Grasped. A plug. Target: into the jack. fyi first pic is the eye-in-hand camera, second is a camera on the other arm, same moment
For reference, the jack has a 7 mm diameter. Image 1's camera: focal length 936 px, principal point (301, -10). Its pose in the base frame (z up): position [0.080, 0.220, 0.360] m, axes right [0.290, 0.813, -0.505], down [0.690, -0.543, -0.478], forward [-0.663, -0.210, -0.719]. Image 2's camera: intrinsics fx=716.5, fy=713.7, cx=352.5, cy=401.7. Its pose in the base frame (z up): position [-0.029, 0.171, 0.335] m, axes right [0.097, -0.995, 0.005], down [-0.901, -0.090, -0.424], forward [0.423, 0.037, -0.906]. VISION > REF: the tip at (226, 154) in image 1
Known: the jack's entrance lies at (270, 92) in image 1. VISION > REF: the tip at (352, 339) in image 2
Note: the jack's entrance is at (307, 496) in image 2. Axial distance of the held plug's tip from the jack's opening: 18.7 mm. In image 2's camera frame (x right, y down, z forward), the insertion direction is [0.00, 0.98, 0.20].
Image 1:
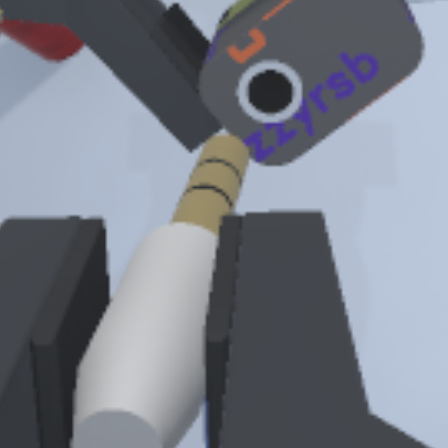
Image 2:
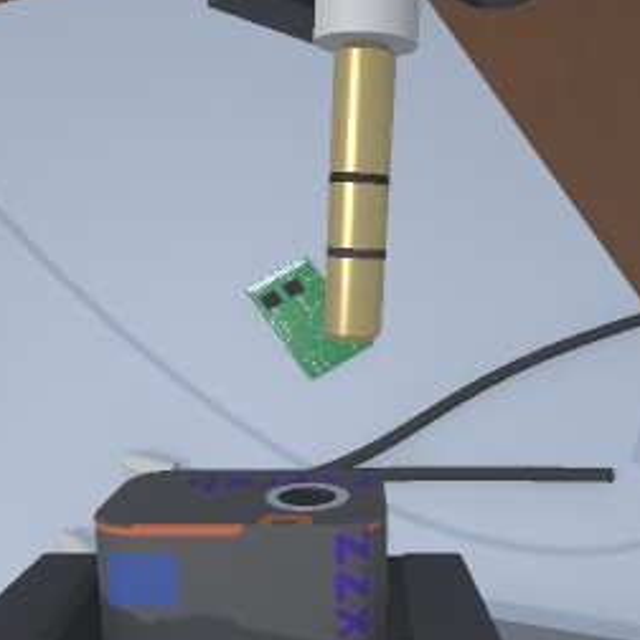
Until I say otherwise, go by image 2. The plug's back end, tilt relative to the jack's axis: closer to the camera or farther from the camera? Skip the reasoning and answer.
Closer

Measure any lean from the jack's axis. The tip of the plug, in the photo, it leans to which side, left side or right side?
left

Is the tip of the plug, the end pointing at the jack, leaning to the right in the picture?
No

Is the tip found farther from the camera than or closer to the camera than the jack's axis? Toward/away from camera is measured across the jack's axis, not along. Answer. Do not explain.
Closer

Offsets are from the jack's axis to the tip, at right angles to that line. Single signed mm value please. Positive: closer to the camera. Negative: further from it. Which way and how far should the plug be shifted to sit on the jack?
-1.7
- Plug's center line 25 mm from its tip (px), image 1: (192, 246)
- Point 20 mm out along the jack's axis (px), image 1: (264, 142)
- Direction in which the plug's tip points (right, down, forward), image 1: [0.07, -0.22, 0.97]
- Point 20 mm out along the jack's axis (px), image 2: (305, 327)
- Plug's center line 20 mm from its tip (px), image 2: (360, 149)
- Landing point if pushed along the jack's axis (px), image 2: (352, 500)
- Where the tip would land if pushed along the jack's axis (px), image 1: (236, 105)

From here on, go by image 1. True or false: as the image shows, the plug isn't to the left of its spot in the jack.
False

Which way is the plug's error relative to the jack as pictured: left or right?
Left
